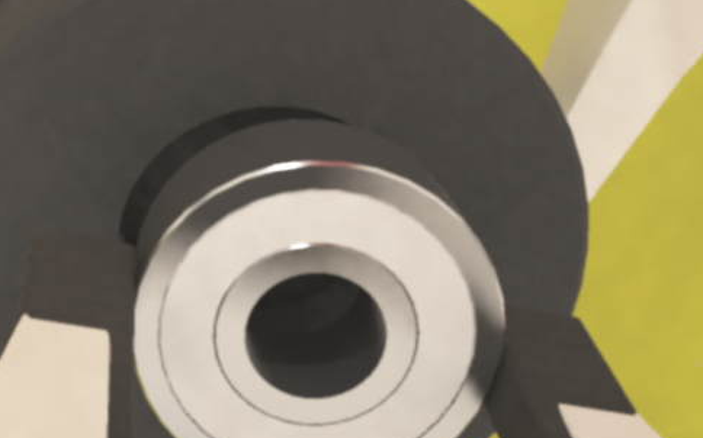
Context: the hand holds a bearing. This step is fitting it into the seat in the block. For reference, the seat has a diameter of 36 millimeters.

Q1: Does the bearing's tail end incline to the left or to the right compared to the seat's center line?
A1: left
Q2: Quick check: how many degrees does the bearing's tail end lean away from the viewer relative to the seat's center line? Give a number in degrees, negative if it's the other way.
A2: -6
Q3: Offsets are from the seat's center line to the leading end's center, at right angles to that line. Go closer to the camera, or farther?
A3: Farther.
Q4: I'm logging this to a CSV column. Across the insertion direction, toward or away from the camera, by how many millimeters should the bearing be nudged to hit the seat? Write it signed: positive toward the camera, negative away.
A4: -3
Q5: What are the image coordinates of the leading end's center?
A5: [298, 276]
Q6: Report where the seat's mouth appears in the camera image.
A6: [266, 244]
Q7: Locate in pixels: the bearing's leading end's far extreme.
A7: [344, 414]
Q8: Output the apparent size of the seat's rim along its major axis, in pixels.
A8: 300 px
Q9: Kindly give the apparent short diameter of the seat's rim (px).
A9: 259 px
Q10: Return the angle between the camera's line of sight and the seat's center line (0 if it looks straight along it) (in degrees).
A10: 31°
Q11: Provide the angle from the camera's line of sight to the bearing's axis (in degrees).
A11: 27°
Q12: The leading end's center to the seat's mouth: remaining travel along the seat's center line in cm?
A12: 1.3 cm
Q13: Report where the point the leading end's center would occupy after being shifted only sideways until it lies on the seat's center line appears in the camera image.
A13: [285, 303]
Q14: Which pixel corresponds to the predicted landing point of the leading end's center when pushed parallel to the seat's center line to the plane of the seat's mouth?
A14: [277, 218]
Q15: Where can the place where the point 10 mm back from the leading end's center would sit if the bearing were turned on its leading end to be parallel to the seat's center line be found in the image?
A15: [317, 329]
